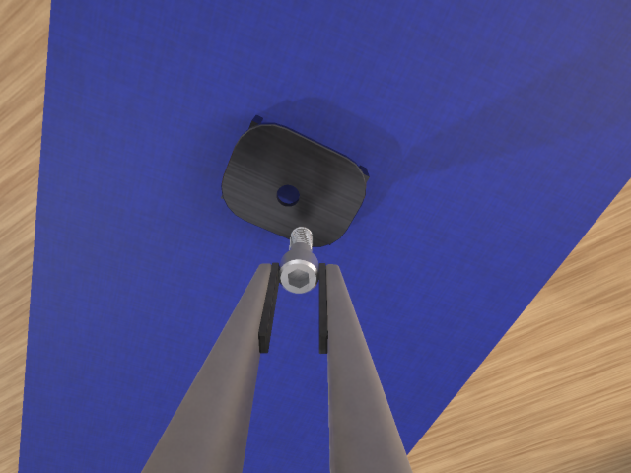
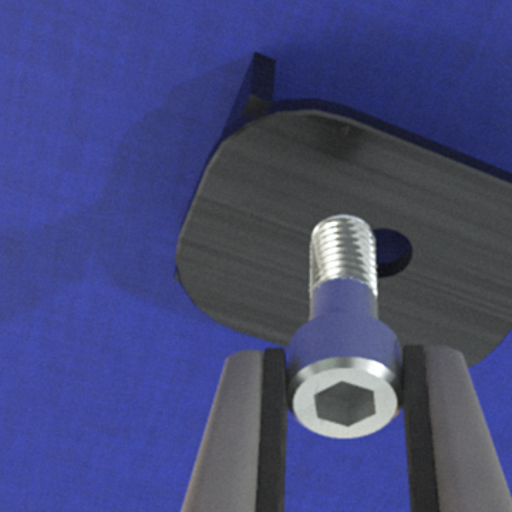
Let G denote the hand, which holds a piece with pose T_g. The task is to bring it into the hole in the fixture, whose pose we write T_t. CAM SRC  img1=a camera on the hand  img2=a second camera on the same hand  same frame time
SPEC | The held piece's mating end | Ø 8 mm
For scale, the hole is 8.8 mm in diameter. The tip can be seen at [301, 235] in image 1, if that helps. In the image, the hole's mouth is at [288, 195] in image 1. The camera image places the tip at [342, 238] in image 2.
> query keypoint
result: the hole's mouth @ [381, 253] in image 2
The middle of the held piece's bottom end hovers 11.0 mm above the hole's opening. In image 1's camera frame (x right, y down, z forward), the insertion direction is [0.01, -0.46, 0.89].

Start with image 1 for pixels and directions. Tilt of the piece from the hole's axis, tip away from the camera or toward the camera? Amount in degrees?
0°

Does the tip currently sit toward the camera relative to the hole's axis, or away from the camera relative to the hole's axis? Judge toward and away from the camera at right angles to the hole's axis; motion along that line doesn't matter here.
Away

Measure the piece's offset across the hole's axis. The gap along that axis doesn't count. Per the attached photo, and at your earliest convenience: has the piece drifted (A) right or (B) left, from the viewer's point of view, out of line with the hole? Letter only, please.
A

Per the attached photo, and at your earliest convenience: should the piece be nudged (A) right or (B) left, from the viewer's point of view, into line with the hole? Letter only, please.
B

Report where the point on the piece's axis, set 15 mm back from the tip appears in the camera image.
[300, 256]

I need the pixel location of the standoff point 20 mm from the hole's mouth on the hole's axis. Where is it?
[283, 218]

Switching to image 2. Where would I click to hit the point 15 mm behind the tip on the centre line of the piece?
[343, 320]

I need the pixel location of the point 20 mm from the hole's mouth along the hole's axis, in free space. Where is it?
[388, 353]

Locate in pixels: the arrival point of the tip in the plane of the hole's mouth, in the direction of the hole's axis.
[341, 186]

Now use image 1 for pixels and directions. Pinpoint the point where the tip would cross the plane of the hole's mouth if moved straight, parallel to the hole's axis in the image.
[302, 222]
